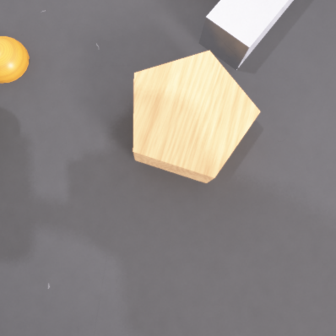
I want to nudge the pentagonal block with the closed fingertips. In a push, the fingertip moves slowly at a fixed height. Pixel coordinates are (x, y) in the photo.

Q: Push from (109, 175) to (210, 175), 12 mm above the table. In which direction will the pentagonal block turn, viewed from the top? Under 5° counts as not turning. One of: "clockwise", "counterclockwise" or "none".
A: counterclockwise
